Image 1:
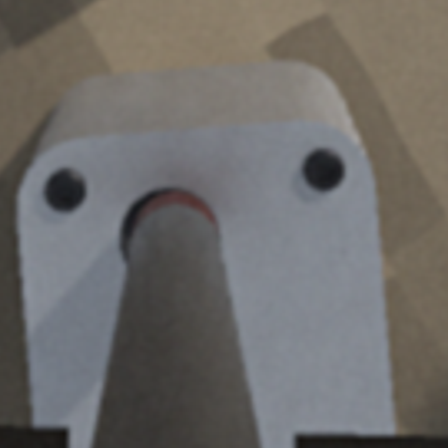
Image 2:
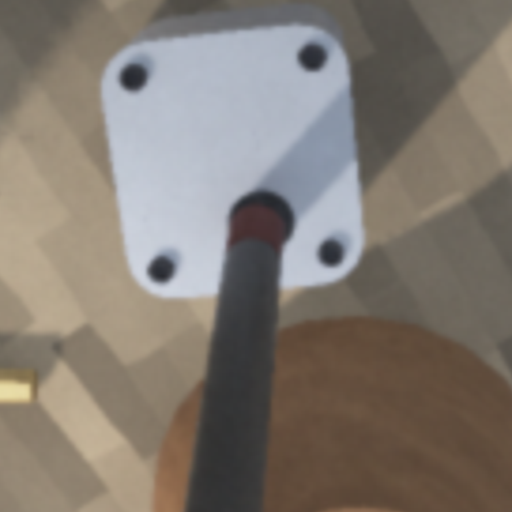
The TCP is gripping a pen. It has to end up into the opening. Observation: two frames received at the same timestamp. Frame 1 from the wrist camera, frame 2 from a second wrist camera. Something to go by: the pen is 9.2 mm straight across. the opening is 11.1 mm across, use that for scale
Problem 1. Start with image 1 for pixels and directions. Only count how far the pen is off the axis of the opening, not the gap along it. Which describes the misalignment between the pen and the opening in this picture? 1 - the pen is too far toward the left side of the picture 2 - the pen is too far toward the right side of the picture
2
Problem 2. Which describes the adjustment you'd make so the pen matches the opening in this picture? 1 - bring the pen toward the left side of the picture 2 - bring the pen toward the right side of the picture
1
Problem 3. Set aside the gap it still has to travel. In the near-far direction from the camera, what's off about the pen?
It's too near the camera.
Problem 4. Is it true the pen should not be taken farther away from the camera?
No
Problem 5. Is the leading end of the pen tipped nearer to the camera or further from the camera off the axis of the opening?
Further
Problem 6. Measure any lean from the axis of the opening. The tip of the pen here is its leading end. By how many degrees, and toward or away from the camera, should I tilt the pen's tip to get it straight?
9 degrees, toward the camera.
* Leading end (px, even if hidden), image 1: (175, 233)
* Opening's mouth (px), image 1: (169, 238)
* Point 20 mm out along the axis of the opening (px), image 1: (165, 299)
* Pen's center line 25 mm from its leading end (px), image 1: (175, 268)
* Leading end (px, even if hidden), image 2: (257, 227)
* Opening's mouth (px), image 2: (261, 222)
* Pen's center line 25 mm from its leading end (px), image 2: (248, 299)
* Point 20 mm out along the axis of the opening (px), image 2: (256, 258)
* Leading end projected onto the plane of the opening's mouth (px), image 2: (257, 226)
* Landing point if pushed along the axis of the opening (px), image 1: (175, 231)
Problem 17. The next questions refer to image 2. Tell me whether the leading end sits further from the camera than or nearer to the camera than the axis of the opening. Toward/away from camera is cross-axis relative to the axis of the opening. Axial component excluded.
Further
